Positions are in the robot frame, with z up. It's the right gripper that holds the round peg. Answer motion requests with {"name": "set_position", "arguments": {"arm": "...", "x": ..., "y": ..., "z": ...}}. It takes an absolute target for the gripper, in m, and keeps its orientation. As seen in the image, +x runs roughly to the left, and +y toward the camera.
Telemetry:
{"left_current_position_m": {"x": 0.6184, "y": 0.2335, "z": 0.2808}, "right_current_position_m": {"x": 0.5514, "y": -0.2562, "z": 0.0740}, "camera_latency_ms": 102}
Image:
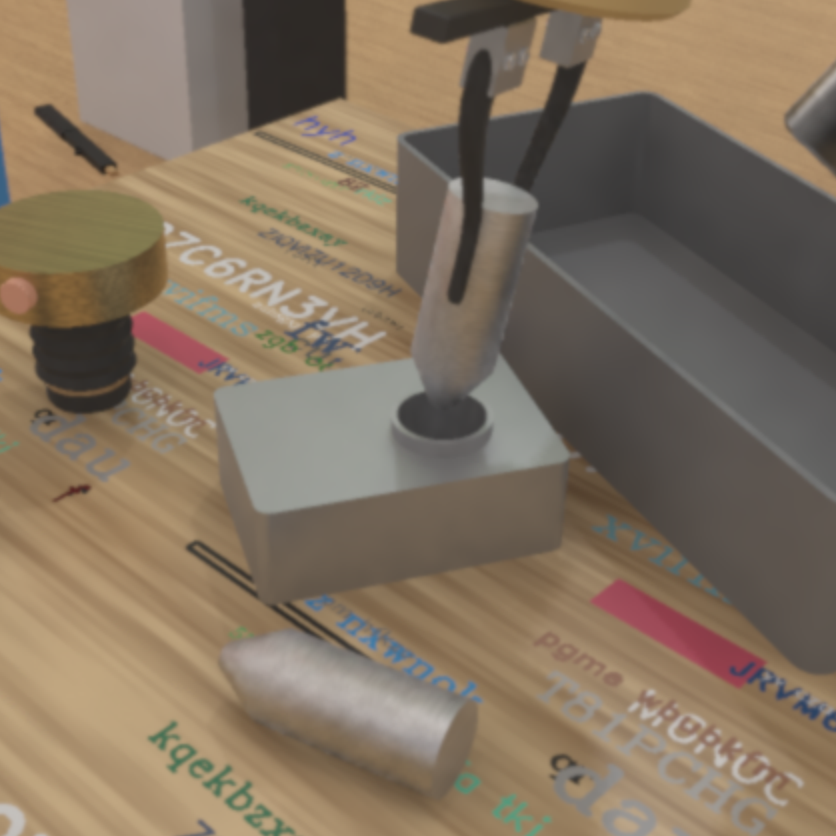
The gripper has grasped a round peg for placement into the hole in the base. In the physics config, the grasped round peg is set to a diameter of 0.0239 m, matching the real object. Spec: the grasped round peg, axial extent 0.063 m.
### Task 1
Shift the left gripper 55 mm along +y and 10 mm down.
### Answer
{"name": "set_position", "arguments": {"arm": "left", "x": 0.6184, "y": 0.2885, "z": 0.2708}}

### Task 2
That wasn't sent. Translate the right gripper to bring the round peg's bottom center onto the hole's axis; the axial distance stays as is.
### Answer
{"name": "set_position", "arguments": {"arm": "right", "x": 0.5512, "y": -0.2541, "z": 0.0740}}
